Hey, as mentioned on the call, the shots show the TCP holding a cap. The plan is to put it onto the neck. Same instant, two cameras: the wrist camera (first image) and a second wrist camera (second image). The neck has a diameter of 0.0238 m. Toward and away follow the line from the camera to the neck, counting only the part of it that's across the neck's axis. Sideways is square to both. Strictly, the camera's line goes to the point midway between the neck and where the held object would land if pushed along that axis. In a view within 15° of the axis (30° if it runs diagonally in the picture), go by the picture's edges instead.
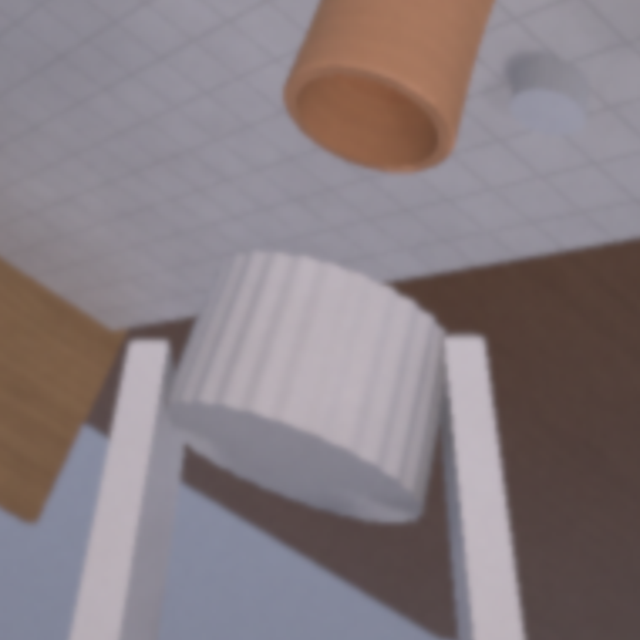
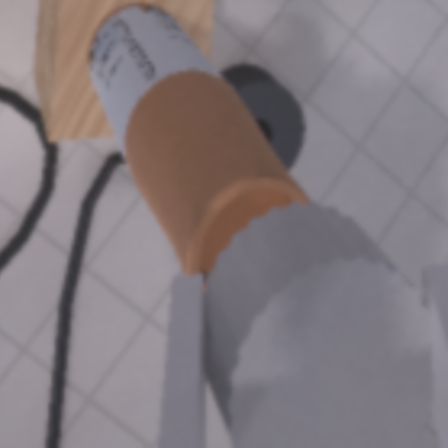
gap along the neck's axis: 0.0232 m
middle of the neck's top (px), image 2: [256, 250]
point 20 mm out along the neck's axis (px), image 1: [318, 266]

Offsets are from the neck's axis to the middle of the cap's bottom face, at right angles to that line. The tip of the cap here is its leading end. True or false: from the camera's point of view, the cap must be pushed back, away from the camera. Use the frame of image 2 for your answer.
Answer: True
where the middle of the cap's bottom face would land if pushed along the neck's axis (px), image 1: [383, 145]

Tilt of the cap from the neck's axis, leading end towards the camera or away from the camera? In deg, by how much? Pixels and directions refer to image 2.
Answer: 1° away
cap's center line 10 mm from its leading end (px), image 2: [321, 355]
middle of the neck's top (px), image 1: [366, 122]
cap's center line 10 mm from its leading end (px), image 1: [303, 409]
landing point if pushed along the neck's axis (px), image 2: [242, 225]
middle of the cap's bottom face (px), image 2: [293, 310]
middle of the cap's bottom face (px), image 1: [330, 316]
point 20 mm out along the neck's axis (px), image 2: [301, 325]

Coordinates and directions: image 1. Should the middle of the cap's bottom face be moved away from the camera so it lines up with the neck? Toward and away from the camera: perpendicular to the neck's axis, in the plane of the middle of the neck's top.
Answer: no

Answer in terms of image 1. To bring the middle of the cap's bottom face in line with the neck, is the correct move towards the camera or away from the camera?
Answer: towards

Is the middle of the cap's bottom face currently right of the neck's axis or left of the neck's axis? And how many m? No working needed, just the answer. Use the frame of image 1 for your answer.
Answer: 0.0031 m right

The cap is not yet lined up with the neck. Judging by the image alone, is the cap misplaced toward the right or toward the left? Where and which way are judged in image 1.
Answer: Toward the right
